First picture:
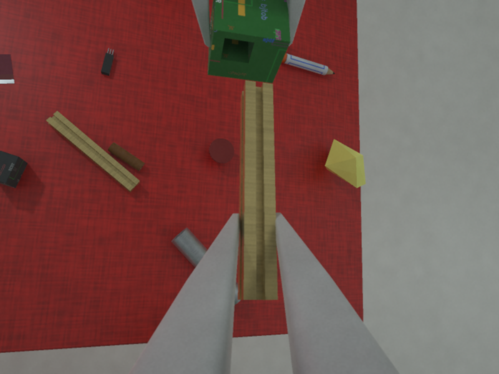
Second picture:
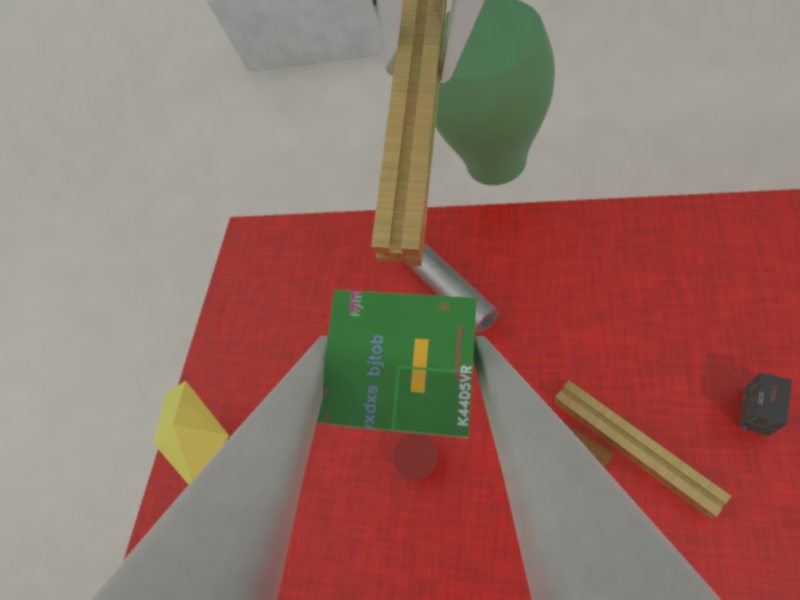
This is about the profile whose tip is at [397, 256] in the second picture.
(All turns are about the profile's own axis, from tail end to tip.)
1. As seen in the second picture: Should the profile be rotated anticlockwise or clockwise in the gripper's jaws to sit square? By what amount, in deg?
13 degrees clockwise
